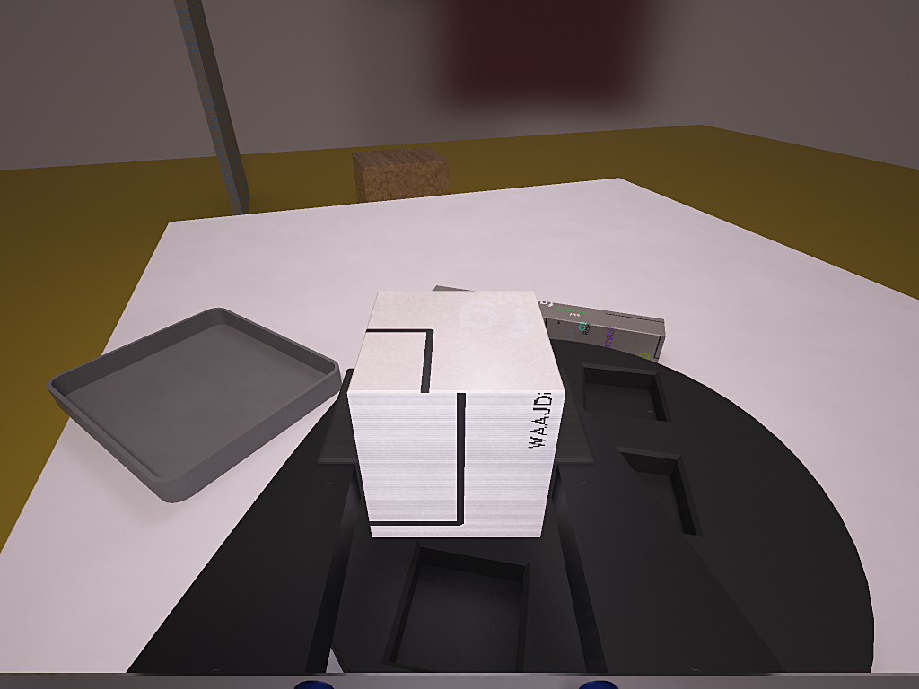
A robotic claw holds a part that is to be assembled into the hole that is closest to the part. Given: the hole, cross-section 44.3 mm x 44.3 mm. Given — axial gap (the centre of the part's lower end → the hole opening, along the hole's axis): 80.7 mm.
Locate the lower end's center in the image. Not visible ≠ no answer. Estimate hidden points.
[456, 472]

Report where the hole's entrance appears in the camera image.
[462, 607]

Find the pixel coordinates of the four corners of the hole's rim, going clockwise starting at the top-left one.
[420, 544], [525, 563], [516, 687], [388, 658]

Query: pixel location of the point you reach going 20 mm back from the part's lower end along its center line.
[456, 417]

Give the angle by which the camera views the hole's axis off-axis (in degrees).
26°

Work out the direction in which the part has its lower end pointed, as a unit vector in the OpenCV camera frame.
[0.00, 0.82, 0.57]

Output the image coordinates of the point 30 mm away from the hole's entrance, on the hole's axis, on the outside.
[463, 562]

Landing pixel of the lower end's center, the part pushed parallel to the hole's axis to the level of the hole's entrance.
[456, 618]

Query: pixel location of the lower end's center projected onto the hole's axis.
[464, 460]

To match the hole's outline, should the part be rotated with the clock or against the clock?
with

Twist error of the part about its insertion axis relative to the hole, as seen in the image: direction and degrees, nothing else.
counterclockwise 11°

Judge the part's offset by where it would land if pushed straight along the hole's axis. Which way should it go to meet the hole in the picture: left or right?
Right

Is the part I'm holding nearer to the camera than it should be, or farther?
It's nearer than it should be.

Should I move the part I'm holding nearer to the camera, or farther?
I should move it farther.
